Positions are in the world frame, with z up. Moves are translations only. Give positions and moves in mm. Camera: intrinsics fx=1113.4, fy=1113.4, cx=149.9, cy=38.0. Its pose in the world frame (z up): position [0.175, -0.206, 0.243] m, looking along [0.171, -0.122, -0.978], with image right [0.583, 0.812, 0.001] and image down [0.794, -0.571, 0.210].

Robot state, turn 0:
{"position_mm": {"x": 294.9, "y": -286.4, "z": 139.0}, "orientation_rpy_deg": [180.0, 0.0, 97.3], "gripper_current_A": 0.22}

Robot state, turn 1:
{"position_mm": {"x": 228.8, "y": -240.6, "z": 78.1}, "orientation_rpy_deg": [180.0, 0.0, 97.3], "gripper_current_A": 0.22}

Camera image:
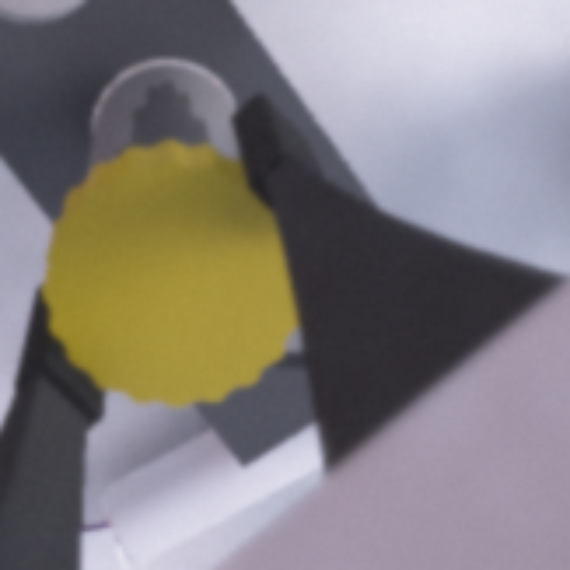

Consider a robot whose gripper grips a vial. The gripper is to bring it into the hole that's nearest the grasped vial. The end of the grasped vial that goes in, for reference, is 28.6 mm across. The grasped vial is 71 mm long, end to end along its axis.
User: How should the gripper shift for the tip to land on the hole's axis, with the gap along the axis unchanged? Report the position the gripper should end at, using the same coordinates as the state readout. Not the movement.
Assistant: {"x": 228.8, "y": -240.6, "z": 78.1}
